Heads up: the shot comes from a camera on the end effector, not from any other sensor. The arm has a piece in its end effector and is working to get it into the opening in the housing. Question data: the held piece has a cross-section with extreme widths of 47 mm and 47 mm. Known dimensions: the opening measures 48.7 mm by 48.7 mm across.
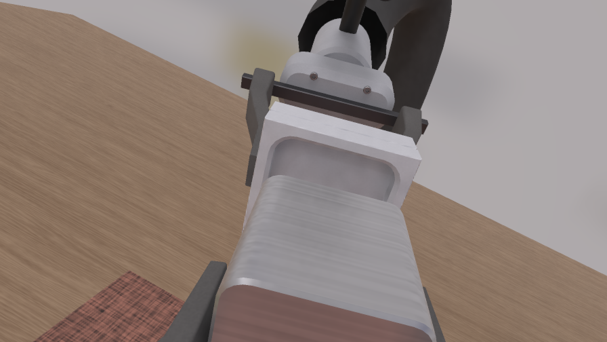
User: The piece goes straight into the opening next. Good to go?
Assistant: Yes. It's lined up and straight, so guide it straight in.
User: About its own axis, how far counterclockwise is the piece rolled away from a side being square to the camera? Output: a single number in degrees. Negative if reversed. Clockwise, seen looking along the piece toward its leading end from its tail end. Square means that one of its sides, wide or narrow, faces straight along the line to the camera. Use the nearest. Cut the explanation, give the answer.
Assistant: -10.3
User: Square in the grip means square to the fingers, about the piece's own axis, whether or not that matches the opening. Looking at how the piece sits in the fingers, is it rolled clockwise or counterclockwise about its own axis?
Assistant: clockwise
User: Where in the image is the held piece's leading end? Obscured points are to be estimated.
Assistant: (318, 245)
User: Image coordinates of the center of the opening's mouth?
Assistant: (322, 205)
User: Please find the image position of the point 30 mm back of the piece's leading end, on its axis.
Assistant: (312, 315)
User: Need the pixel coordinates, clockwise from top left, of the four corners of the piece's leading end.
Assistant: (267, 172), (406, 208), (362, 307), (244, 277)
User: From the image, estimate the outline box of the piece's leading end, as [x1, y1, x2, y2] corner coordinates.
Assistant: [244, 172, 406, 307]
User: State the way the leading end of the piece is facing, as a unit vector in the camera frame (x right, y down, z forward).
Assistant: [0.10, -0.44, 0.89]
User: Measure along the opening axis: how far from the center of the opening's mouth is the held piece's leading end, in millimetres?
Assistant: 25.9 mm
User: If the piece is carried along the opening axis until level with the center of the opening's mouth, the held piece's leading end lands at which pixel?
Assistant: (323, 205)
